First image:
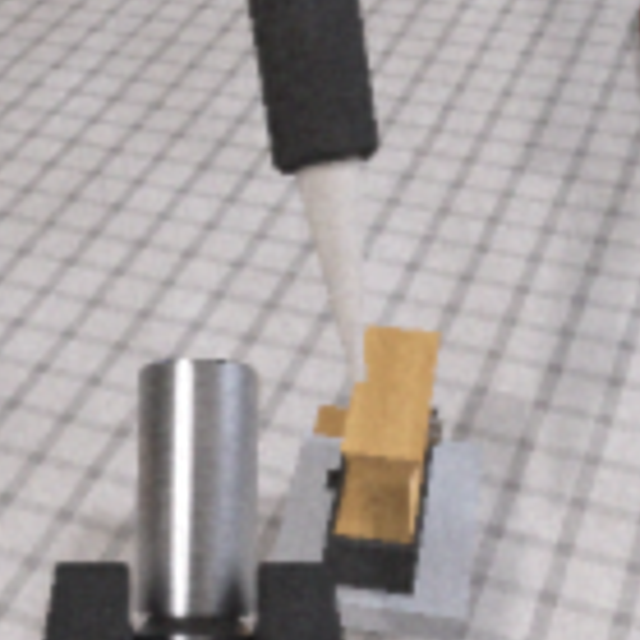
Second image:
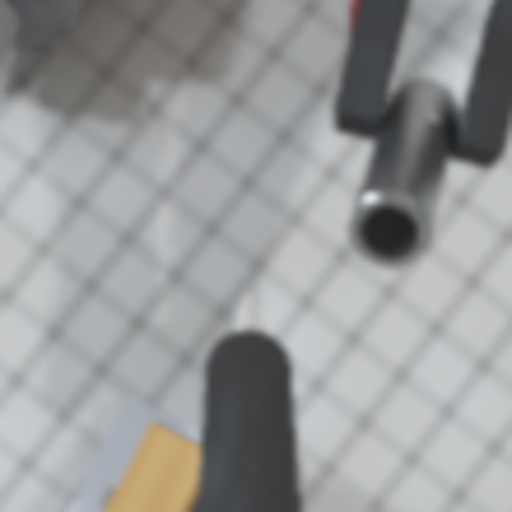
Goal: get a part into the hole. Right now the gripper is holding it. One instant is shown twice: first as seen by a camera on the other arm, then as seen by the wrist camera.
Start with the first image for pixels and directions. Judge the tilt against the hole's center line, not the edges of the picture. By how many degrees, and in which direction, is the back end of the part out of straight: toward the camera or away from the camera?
14°, toward the camera

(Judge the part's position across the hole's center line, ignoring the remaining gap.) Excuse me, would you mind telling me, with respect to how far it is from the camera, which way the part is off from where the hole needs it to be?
Too far from the camera

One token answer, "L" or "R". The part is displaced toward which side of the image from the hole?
R

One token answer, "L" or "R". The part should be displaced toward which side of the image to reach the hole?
L

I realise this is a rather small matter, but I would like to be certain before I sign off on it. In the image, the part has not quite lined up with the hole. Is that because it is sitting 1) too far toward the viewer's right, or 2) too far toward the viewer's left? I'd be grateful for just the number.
1

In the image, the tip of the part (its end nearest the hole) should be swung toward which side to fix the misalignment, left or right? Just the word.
left

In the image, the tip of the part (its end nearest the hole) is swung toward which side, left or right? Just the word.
right
